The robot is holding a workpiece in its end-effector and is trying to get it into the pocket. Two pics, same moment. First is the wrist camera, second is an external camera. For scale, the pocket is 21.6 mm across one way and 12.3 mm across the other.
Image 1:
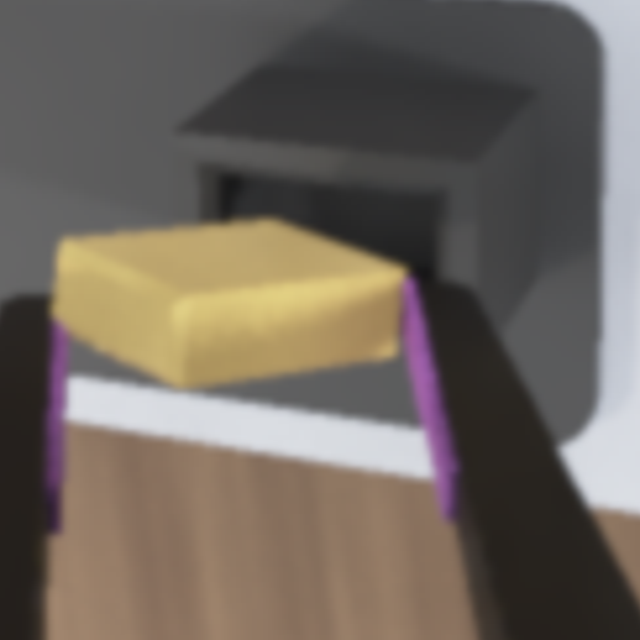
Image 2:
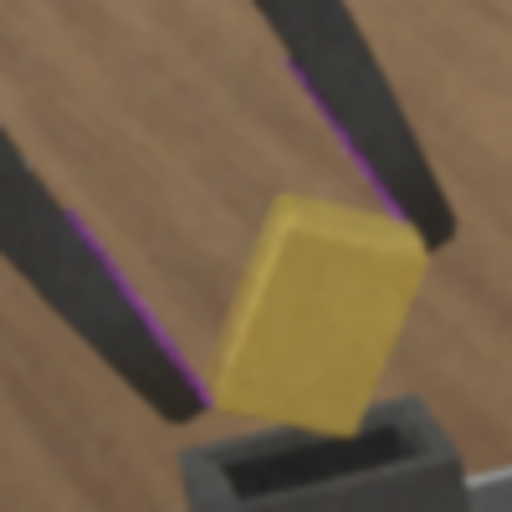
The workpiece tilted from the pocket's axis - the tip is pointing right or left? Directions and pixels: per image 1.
right
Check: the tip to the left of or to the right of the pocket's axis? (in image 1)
right
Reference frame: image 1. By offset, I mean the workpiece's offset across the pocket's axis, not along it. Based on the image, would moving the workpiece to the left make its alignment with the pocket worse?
No
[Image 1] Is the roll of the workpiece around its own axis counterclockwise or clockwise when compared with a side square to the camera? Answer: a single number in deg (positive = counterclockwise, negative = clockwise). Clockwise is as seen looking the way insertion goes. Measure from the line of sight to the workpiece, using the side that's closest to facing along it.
-21
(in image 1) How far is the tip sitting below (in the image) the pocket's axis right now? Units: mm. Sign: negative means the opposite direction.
0
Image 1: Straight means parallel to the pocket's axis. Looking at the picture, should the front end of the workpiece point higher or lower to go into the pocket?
higher
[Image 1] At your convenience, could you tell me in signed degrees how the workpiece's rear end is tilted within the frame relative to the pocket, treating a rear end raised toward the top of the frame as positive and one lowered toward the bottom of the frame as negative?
+10°
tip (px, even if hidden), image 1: (339, 285)
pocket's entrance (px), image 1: (321, 250)
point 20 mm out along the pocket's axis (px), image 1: (243, 333)
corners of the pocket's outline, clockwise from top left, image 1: (211, 176), (433, 201), (433, 326), (215, 297)
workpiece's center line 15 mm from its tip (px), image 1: (214, 300)
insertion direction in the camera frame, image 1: [0.39, -0.25, 0.89]
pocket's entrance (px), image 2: (318, 453)
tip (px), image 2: (275, 410)
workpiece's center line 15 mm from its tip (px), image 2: (320, 304)
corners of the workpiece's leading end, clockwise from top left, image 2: (210, 384), (331, 410), (340, 437), (218, 411)
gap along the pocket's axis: 6 mm
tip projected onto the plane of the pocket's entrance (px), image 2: (284, 460)
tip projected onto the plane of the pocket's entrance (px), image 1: (362, 259)
